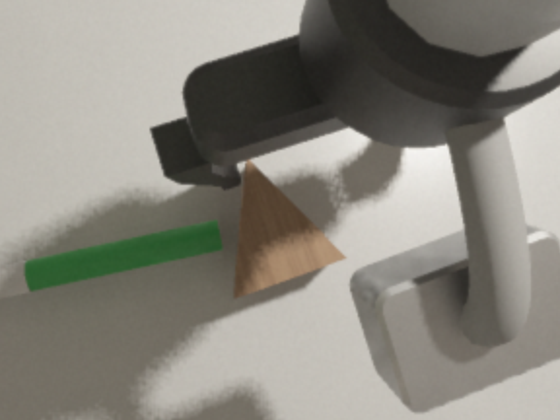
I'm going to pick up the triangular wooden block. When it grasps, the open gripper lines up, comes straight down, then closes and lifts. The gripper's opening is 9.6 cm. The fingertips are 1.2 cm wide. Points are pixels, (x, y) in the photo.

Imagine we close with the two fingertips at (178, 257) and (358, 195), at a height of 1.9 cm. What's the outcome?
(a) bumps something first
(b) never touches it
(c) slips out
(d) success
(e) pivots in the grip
d
